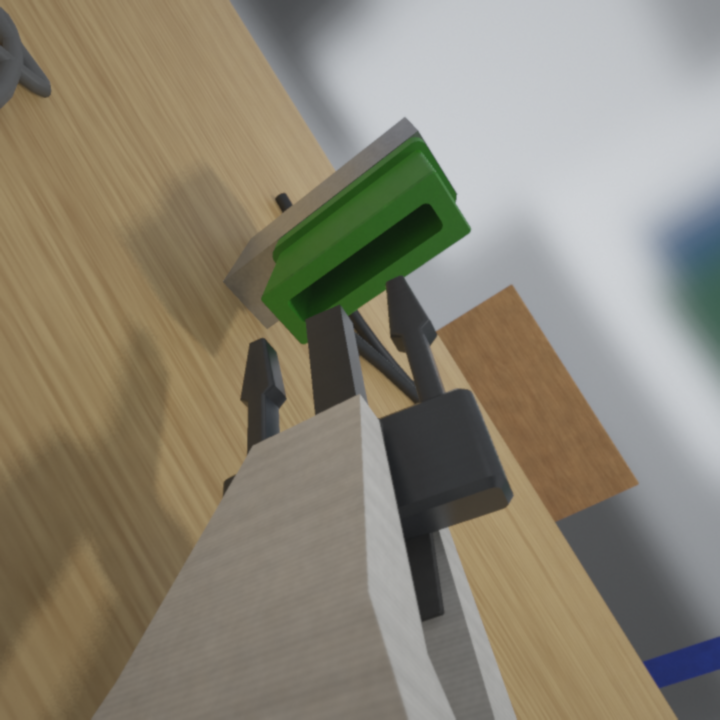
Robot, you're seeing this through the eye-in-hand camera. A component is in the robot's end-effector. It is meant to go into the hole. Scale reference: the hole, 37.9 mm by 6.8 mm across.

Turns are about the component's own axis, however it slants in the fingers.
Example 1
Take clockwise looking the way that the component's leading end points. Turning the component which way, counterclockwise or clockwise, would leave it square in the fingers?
Counterclockwise
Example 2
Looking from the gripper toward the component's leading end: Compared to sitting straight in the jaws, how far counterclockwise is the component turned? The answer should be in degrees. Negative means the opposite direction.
-5.5
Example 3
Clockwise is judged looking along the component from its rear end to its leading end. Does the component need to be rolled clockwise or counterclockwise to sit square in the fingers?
Counterclockwise
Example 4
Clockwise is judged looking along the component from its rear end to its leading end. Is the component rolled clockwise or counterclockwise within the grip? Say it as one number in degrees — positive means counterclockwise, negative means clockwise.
-5.5
